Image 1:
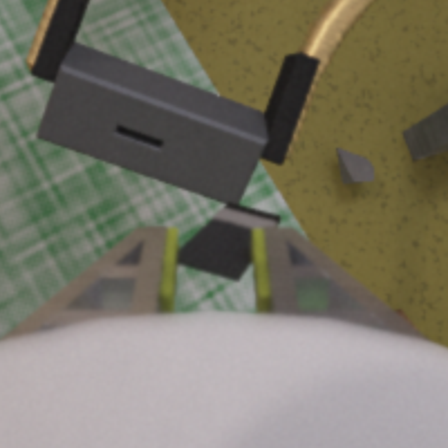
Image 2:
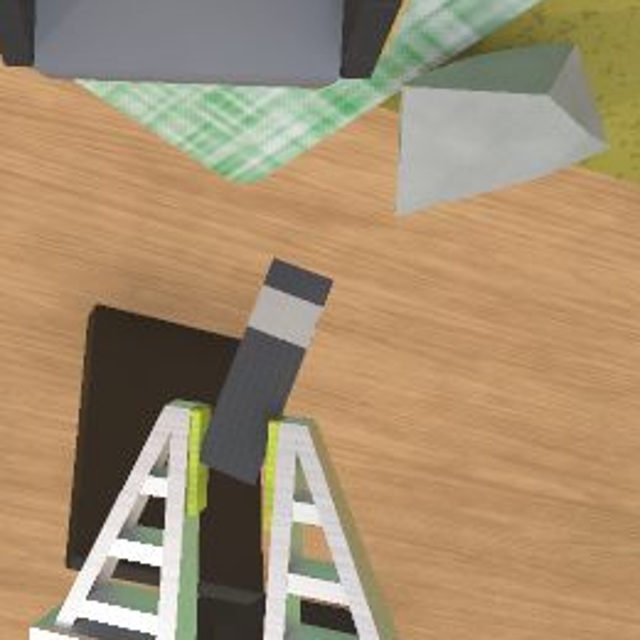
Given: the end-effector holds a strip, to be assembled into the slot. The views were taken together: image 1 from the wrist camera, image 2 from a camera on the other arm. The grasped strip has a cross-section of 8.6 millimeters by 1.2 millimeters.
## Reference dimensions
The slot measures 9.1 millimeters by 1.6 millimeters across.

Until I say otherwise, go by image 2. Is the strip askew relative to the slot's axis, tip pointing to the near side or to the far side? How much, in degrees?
Far side, 9.7°
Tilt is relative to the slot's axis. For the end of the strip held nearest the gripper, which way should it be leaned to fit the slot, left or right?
right
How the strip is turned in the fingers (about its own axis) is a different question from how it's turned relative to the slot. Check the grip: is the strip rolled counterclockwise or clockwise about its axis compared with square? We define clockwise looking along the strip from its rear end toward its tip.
Clockwise
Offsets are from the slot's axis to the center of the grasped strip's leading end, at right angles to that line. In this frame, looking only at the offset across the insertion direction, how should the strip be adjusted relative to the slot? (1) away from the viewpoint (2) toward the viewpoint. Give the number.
1
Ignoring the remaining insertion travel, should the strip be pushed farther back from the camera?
Yes.
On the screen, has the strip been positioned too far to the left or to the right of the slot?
It has been positioned too far to the right.
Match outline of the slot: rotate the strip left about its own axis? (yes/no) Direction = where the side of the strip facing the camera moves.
No
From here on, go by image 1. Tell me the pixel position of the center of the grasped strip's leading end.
[254, 212]
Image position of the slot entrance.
[138, 137]
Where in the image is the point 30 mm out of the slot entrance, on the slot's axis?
[119, 215]
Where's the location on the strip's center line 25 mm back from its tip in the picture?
[214, 257]
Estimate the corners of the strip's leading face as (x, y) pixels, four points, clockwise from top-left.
[228, 201], [281, 215], [279, 223], [227, 208]
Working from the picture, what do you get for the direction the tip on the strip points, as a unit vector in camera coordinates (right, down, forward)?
[0.24, -0.10, 0.97]
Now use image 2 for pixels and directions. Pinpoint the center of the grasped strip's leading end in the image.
[303, 269]
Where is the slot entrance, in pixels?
[167, 81]
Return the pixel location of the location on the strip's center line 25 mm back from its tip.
[237, 440]
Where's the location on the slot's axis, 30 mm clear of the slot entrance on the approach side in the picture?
[158, 292]
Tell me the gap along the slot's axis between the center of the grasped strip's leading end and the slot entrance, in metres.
0.025 m
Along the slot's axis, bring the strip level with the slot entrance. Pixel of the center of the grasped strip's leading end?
[313, 84]
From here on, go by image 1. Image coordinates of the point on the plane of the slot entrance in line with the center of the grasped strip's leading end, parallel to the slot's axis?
[248, 147]
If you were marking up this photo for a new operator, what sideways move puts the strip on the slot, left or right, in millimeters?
Left, 21 mm
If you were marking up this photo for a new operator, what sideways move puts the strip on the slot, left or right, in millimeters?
Left, 21 mm
